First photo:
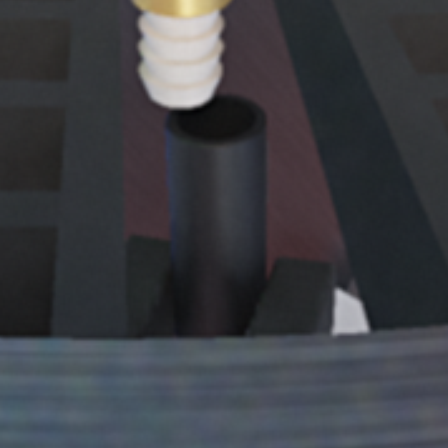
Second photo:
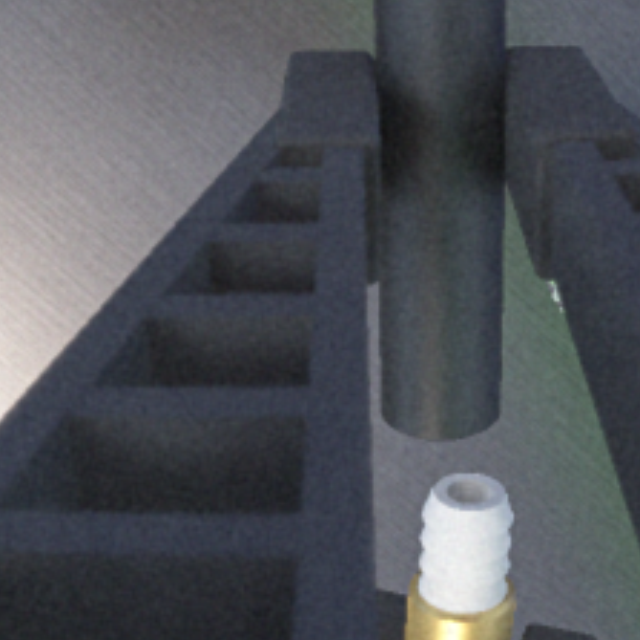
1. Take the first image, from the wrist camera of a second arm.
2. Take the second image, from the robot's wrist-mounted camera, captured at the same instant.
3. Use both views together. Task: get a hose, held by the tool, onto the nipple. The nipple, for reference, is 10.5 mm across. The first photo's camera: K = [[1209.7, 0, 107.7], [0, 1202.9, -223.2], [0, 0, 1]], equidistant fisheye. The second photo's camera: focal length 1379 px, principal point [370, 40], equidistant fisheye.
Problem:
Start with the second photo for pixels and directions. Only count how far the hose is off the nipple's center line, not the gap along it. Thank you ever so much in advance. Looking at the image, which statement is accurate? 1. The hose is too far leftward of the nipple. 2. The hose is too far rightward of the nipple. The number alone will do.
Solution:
1
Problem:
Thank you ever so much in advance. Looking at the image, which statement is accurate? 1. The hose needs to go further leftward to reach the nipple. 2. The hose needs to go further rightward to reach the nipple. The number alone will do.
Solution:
2
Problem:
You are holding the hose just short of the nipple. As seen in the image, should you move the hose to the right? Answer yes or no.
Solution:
Yes
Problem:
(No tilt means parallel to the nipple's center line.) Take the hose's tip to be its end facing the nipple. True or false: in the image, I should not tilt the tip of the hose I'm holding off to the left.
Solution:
False
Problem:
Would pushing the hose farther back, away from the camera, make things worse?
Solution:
Yes
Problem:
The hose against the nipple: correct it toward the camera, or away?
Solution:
toward the camera
